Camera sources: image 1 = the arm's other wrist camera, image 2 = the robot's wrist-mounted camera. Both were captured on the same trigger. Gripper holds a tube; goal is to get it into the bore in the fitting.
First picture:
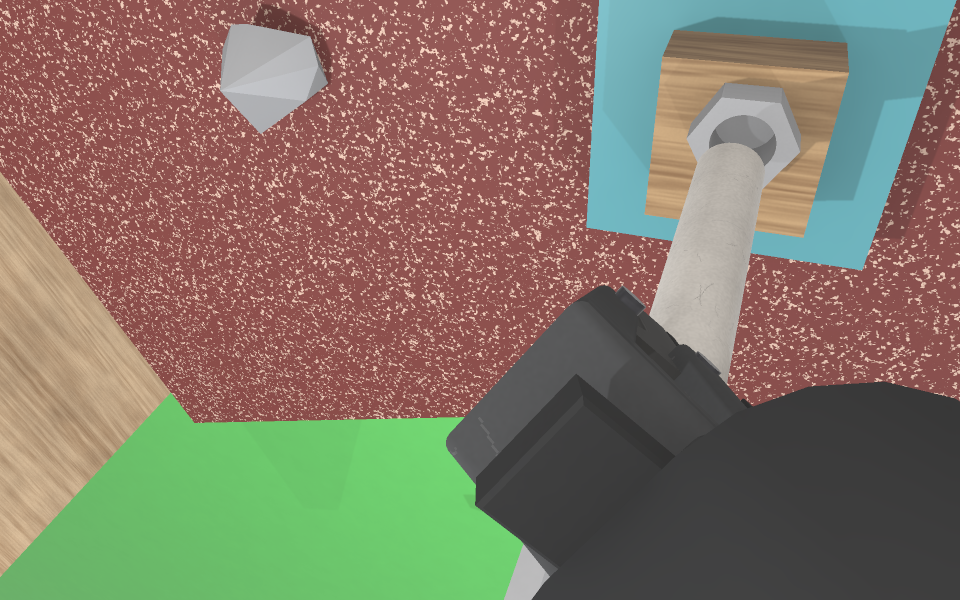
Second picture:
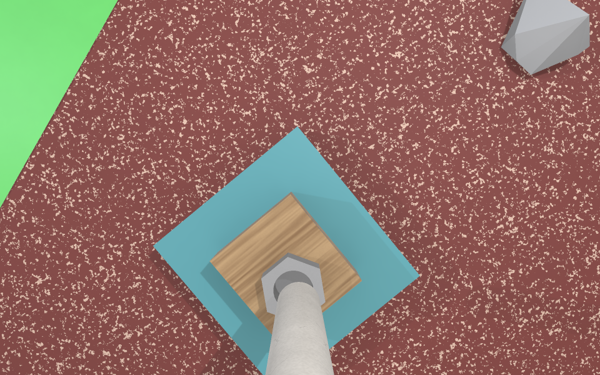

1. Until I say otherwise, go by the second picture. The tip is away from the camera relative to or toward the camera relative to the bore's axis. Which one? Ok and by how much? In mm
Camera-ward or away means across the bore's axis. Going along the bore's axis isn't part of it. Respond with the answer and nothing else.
0 mm
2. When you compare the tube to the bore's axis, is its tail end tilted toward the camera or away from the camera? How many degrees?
Toward, 2°
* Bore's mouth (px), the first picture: (742, 145)
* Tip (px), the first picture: (729, 172)
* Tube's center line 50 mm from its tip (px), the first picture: (703, 279)
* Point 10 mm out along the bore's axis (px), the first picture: (739, 160)
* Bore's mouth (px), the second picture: (293, 290)
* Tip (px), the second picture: (298, 303)
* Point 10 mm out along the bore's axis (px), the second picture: (293, 296)
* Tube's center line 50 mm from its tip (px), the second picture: (299, 343)
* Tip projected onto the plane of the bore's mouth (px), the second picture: (298, 290)
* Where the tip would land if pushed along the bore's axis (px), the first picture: (736, 139)
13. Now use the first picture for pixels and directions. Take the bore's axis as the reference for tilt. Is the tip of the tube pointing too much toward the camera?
Yes
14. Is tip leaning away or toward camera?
toward
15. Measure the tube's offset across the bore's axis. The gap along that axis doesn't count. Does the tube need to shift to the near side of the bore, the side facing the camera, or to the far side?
far
